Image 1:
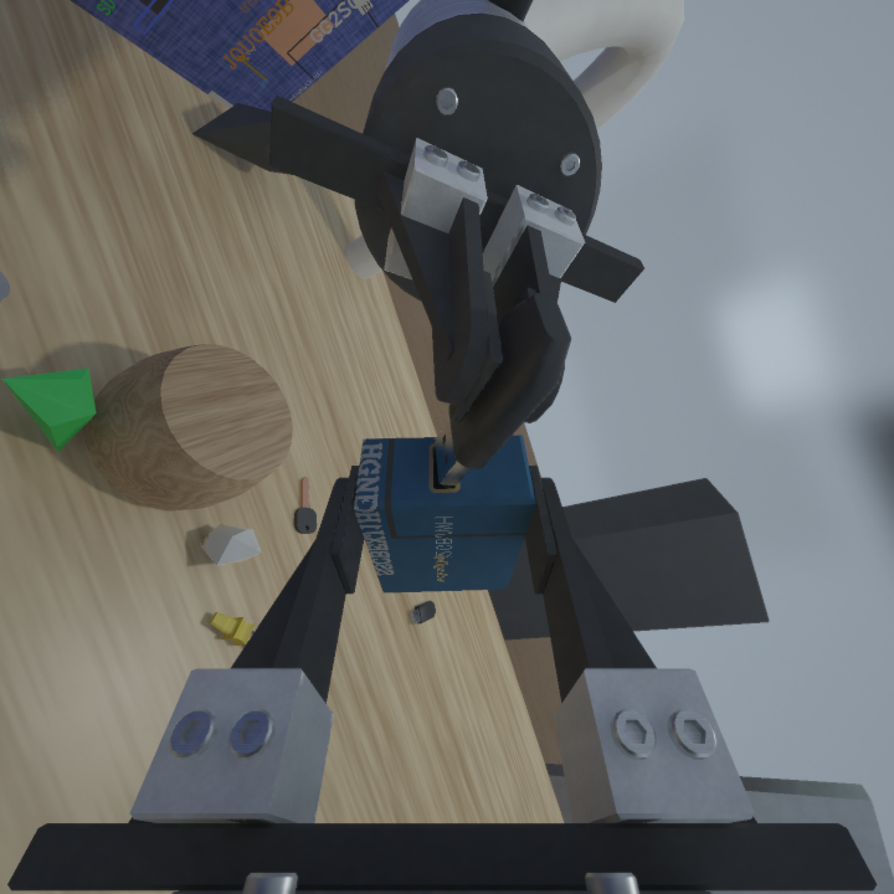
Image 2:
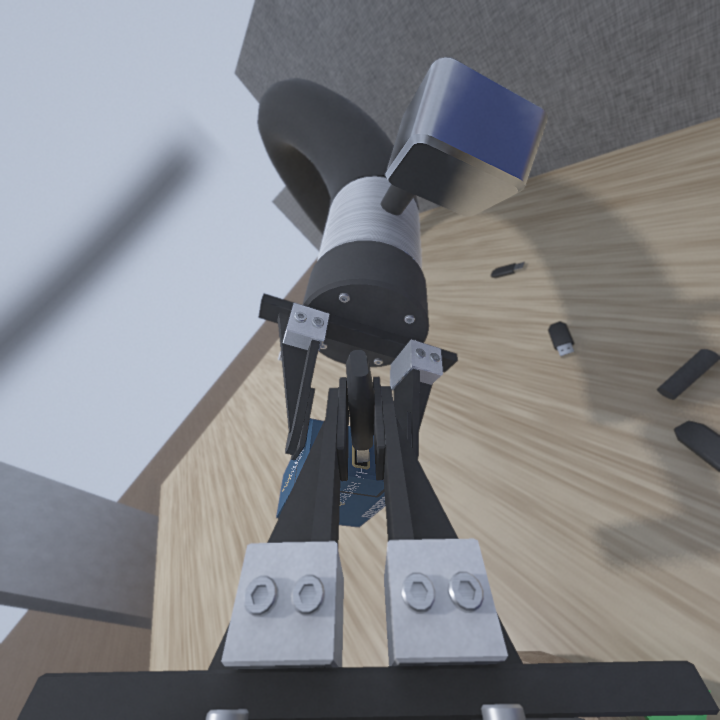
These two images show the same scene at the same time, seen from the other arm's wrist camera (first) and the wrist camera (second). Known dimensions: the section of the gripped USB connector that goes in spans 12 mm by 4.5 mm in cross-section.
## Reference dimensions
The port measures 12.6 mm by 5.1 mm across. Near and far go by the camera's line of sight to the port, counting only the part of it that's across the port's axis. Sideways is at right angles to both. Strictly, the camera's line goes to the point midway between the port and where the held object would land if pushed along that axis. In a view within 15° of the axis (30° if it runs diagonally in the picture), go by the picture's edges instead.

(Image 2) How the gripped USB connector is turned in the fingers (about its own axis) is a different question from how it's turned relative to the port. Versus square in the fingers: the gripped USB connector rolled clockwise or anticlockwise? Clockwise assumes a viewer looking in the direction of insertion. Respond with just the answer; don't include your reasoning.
Anticlockwise
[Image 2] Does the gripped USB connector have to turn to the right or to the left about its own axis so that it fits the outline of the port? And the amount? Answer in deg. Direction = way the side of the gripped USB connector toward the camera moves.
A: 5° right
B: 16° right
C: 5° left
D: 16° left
C
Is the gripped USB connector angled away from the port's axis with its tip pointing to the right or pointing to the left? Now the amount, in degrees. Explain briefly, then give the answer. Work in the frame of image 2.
Tip at (361, 448)
30 mm back along its center line: (359, 395)
If it were straight, that would be at (395, 404)
The difference has a component of 33.2 px to the left
At about 3.22 px/mm, that's 33.2 / 3.22 = 10.3 mm
Its rear end leans asin(10.3 / 30) = 20° that way, so its tip points to the right
So: 20° right
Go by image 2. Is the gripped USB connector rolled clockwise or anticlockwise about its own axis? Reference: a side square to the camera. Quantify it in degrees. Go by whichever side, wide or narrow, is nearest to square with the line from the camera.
4° anticlockwise
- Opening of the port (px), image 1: (443, 466)
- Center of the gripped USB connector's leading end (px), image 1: (445, 463)
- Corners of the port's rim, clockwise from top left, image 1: (432, 446), (453, 445), (455, 488), (433, 489)
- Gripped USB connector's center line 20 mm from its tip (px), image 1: (482, 412)
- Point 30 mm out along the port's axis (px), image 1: (443, 368)
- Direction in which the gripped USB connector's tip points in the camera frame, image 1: [-0.37, 0.54, 0.76]
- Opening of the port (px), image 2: (360, 449)
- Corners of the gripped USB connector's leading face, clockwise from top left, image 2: (354, 435), (365, 434), (369, 461), (357, 463)
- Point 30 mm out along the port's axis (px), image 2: (394, 406)
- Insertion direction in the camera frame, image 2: [-0.35, 0.64, 0.68]
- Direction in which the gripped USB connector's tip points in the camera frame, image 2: [0.02, 0.73, 0.68]
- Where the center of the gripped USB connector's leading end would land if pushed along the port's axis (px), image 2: (360, 449)
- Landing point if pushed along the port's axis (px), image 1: (445, 466)
